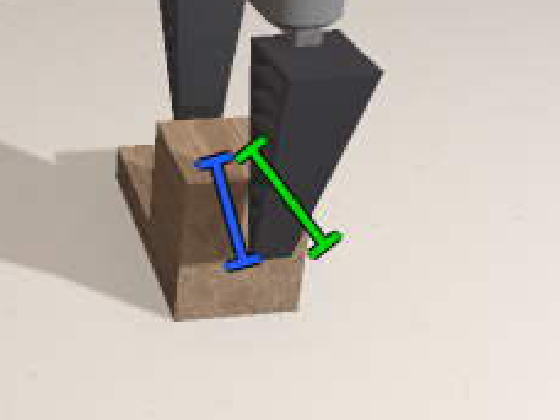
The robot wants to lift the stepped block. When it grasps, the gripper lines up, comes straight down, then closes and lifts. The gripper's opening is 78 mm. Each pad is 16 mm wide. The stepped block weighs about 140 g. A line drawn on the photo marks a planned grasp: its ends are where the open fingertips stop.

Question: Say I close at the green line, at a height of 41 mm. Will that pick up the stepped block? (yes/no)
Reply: yes
